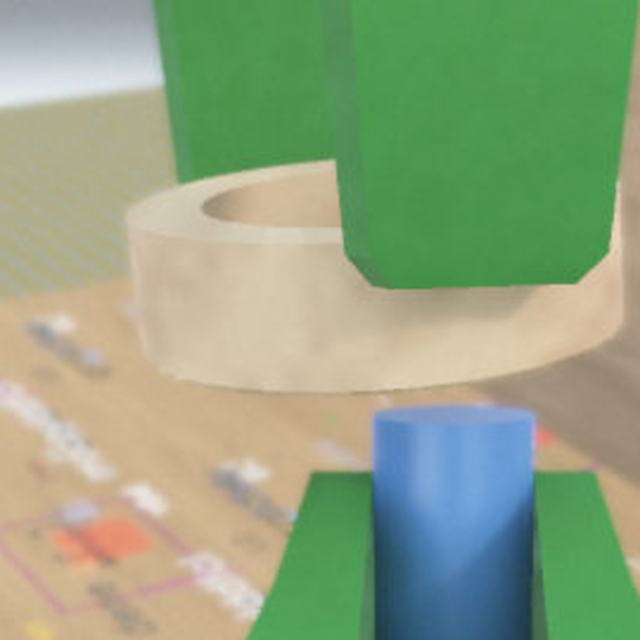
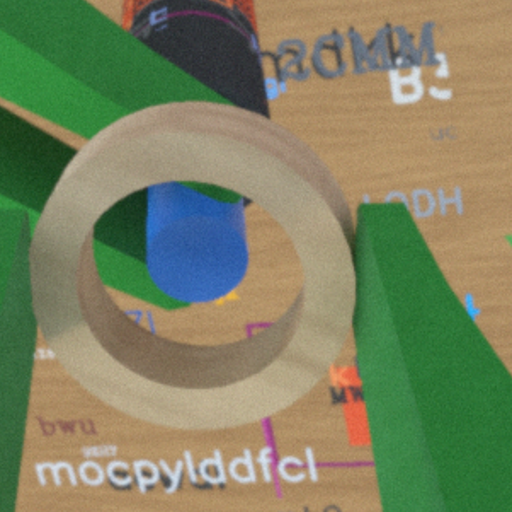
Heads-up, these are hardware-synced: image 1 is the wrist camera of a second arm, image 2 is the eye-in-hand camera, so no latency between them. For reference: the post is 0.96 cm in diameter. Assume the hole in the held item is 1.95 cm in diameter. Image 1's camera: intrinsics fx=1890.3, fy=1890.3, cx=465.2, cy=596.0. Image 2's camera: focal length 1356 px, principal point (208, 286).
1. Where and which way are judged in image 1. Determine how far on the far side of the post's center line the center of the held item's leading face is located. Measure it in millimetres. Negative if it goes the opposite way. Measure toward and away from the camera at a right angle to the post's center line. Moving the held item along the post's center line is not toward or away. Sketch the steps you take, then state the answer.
Image 1: leading end at (384, 331), post at (453, 414)
Image 2: leading end at (200, 249), post at (197, 260)
Let g be the gap along the axis, d the offset away from image 1's camera, and s the offset to the right in image 1
s ≈ -4.0 mm
In image 1 it looks 4.8 mm out along the axis: 0.99 g + 0.12 d = 4.8
In image 2 it looks 0.3 mm across the axis (right is positive): 0.93 d - 0.38 s = 0.3
Solving: g = 5.0 mm, d = -1.3 mm
So: -1.3
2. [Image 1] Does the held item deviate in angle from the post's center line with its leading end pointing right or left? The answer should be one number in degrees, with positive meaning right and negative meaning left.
4
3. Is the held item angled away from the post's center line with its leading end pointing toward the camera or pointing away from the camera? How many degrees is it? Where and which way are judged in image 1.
away, 9 deg
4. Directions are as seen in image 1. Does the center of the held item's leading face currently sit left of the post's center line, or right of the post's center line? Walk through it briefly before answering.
Leading end at (384, 331), post at (453, 414)
Gap along the axis ≈ 5.0 mm
Pushed straight on, it lands at (385, 417)
Its miss has a component of 68.1 px left
Scale that way ≈ 17.05 px/mm
Offset = 68.1 / 17.05 = 4.0 mm
So: left
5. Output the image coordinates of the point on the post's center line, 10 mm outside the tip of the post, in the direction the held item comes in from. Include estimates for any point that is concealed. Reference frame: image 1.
(452, 242)
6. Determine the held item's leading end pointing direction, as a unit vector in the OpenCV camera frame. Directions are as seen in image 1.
[0.06, 0.93, 0.37]
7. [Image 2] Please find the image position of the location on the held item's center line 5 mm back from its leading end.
(193, 273)
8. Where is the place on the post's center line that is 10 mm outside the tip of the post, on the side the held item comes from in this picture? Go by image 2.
(199, 320)
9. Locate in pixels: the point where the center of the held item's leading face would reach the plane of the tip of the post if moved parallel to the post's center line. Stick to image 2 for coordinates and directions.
(199, 221)
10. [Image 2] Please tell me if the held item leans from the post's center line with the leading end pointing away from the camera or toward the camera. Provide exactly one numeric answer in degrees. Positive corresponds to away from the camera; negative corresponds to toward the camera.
7
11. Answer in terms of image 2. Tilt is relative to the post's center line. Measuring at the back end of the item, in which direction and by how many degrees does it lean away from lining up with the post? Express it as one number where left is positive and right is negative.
+7°
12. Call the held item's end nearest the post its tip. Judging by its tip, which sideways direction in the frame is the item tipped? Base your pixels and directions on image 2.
Right
